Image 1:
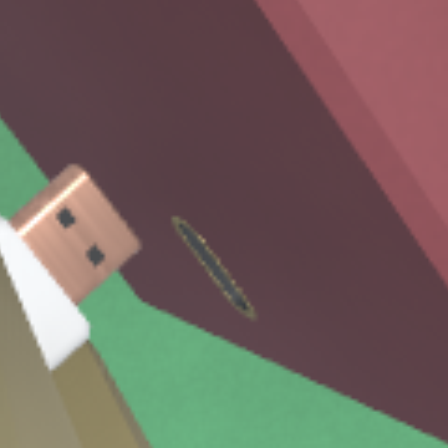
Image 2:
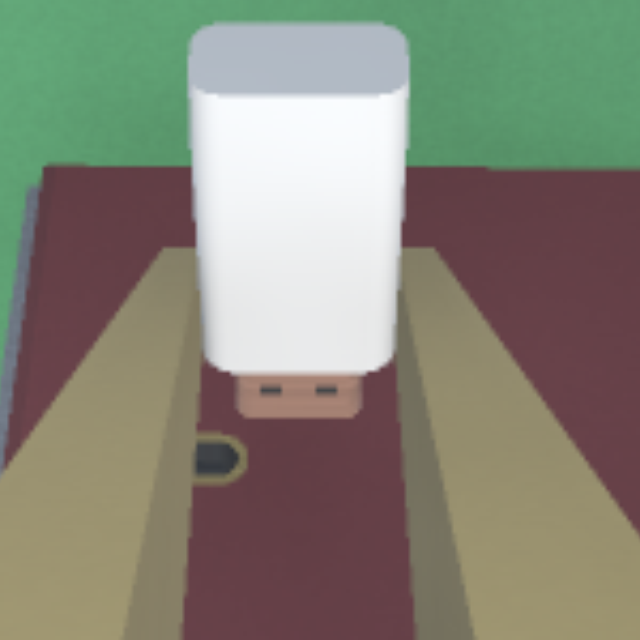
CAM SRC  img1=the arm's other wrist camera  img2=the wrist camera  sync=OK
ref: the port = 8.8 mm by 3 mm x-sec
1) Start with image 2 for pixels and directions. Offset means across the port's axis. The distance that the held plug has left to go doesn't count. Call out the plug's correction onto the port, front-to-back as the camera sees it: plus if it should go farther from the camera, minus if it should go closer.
-1.8 mm
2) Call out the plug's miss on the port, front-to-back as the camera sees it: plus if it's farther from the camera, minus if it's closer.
+1.8 mm
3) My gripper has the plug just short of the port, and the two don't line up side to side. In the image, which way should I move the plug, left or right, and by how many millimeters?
Left, 8.5 mm
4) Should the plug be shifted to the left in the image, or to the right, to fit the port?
It should be shifted to the left.
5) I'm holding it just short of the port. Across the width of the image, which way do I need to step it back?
To the left.
